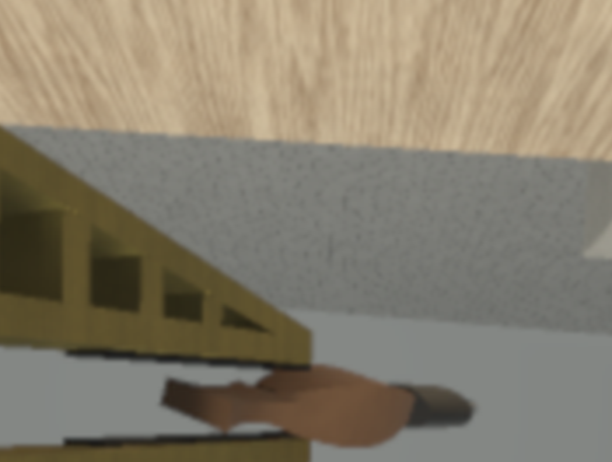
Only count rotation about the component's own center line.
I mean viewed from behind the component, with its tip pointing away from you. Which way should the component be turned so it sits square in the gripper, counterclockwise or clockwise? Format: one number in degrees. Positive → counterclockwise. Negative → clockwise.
16.8
